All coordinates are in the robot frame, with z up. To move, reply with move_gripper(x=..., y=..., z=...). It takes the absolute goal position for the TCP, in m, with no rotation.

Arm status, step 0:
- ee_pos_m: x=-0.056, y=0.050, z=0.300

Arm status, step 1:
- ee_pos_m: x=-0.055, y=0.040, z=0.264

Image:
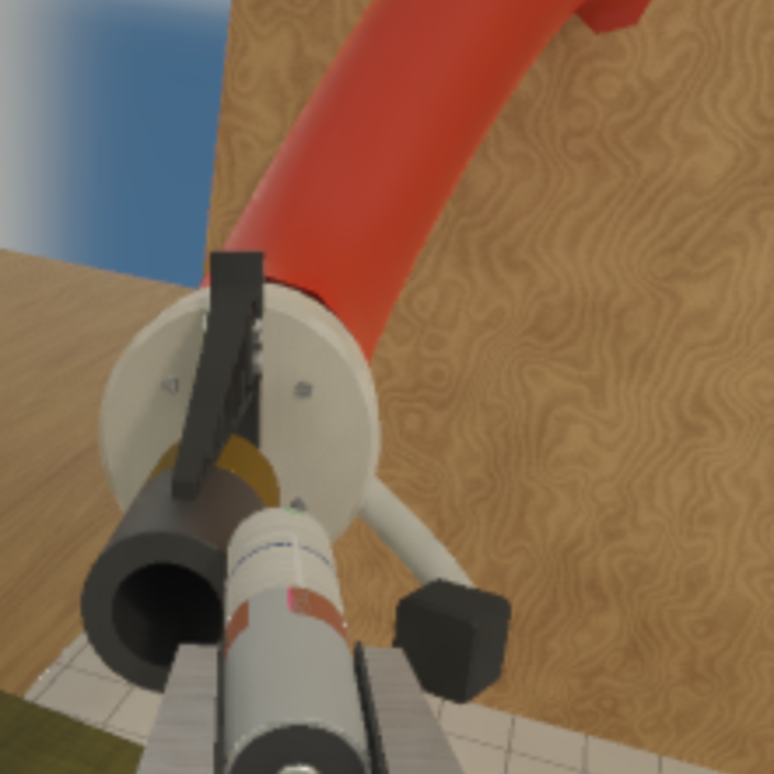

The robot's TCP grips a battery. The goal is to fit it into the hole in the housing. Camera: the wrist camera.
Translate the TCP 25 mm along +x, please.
move_gripper(x=-0.030, y=0.040, z=0.264)
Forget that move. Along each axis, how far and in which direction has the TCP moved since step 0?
x=0.001, y=-0.010, z=-0.036
